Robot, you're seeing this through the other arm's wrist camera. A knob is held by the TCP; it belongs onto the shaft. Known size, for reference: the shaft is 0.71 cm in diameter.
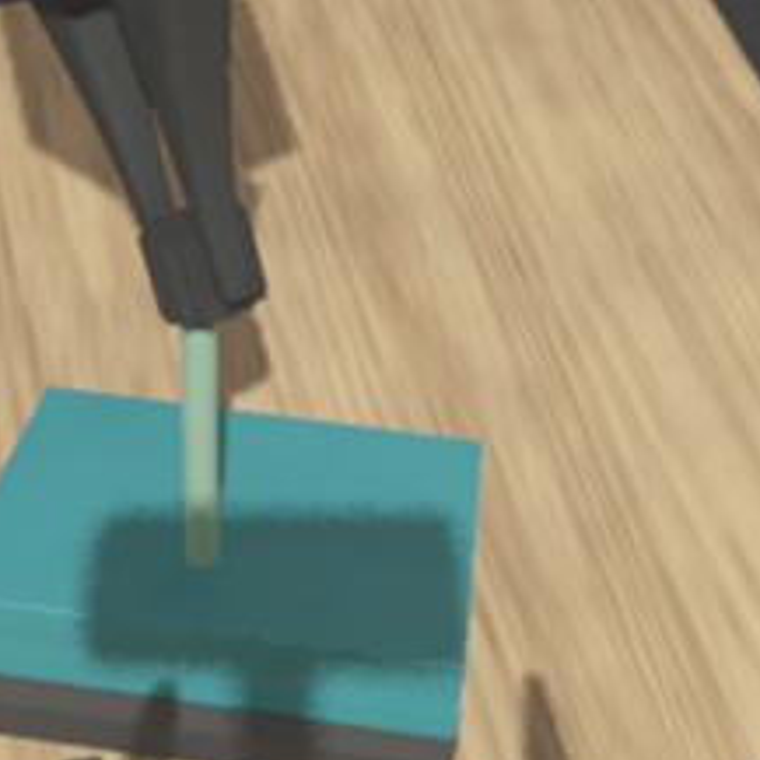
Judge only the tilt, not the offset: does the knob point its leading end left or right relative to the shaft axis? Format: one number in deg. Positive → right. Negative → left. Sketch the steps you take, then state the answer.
Leading end at [215, 303]
10 mm back along its center line: [201, 255]
If it were straight, that would be at [214, 259]
The difference has a component of 13.0 px left
At about 5.3 px/mm, that's 13.0 / 5.3 = 2.5 mm
Its rear end leans asin(2.5 / 10) = 14° that way, so its leading end points right
=> 14

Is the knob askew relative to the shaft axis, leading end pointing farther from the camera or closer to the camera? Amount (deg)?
Closer, 12 deg

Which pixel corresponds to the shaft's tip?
[198, 321]

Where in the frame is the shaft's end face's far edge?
[198, 310]

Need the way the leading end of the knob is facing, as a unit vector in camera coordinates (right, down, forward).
[0.21, 0.88, 0.43]

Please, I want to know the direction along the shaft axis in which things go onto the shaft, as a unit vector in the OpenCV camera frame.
[-0.06, 0.81, 0.59]

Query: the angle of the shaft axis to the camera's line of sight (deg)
56 deg

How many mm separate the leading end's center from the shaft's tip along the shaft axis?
3.5 mm

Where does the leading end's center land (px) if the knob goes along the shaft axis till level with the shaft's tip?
[215, 318]

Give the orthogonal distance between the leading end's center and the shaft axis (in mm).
3.4 mm
